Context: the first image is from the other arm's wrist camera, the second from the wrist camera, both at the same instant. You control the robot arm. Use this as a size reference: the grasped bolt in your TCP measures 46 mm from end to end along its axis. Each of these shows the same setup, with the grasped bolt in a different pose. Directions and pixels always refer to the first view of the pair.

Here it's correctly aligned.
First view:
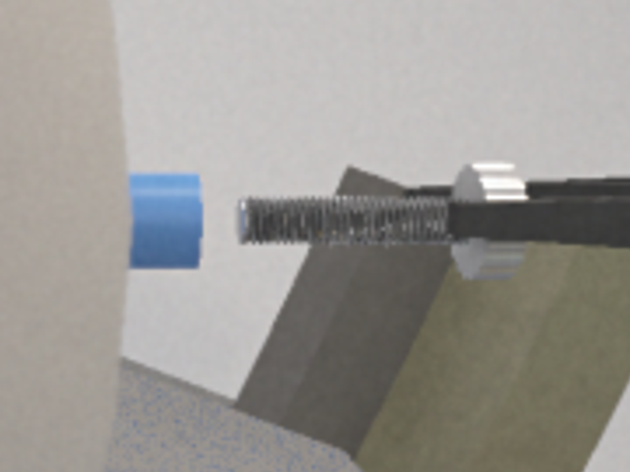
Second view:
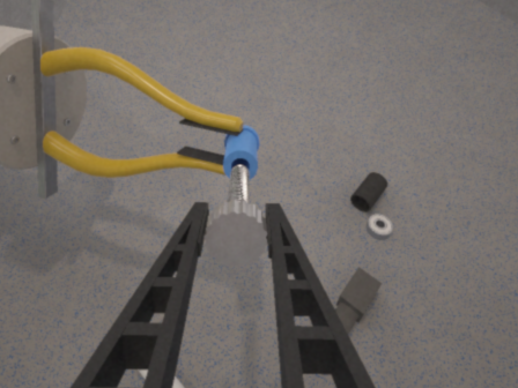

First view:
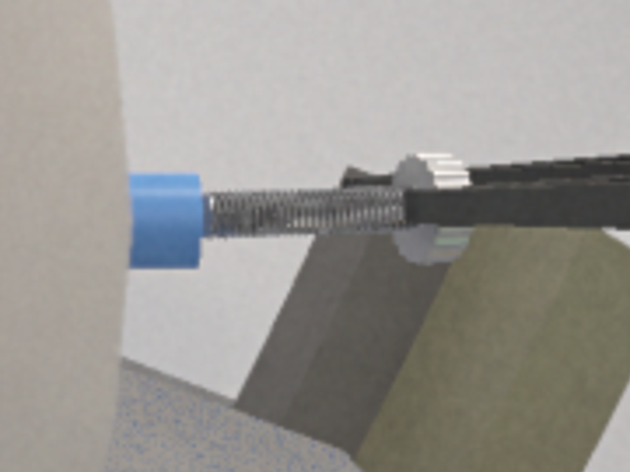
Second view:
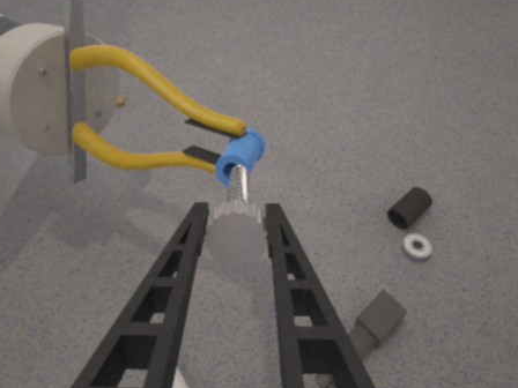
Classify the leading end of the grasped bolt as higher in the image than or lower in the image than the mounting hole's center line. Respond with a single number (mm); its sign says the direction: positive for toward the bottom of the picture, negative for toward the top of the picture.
-1
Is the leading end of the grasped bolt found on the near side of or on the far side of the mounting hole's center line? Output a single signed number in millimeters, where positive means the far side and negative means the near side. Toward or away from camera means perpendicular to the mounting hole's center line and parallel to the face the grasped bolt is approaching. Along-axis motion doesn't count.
4
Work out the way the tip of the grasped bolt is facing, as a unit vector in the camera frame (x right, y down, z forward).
[-0.99, 0.04, -0.16]

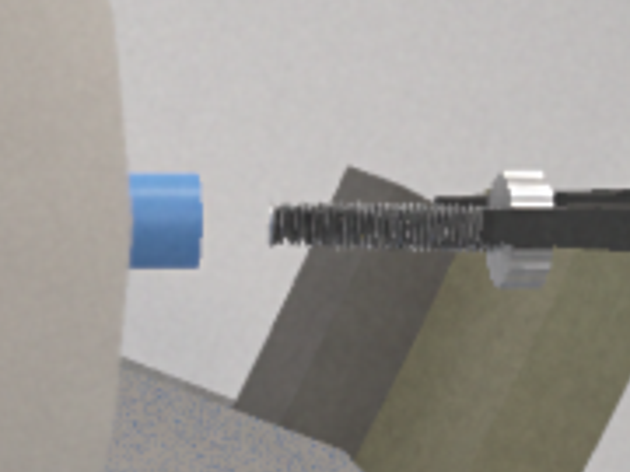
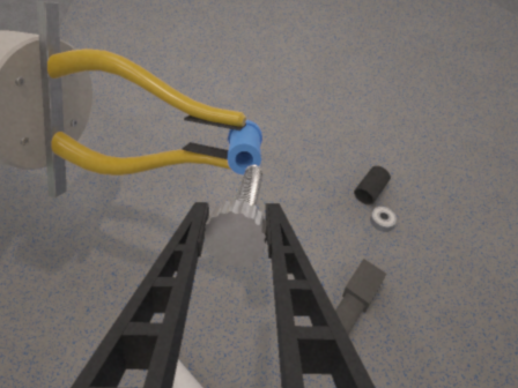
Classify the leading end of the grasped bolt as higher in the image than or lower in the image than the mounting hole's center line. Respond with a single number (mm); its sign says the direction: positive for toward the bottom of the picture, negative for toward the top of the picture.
1
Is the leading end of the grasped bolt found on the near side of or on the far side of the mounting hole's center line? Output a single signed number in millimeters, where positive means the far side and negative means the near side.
4
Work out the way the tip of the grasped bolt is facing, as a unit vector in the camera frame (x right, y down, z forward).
[-0.98, -0.02, 0.18]

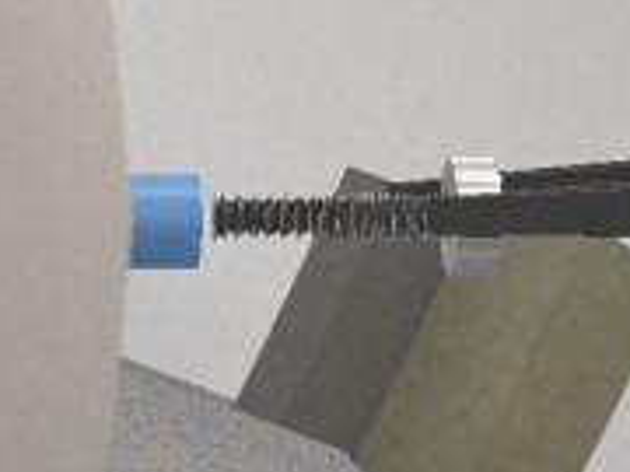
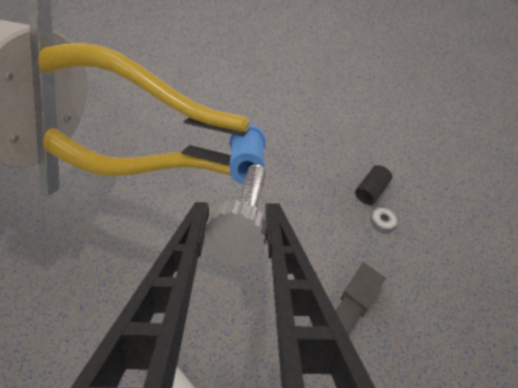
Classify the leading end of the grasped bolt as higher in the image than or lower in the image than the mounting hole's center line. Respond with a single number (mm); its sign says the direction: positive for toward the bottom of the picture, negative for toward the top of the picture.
-1
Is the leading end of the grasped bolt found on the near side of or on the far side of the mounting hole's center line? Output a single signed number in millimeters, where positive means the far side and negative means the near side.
4
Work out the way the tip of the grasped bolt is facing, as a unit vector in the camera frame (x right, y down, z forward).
[-0.98, 0.00, 0.21]

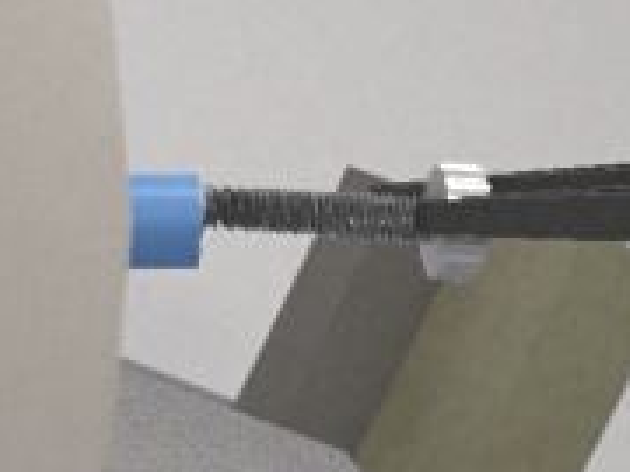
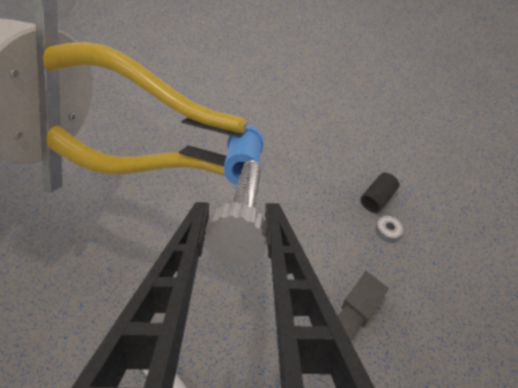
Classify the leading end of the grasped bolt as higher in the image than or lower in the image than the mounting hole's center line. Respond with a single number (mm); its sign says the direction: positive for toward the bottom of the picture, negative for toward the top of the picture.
-2
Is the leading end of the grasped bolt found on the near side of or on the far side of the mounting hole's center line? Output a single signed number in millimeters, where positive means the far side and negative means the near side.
4
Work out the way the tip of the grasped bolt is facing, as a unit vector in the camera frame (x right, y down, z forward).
[-0.99, -0.06, 0.11]
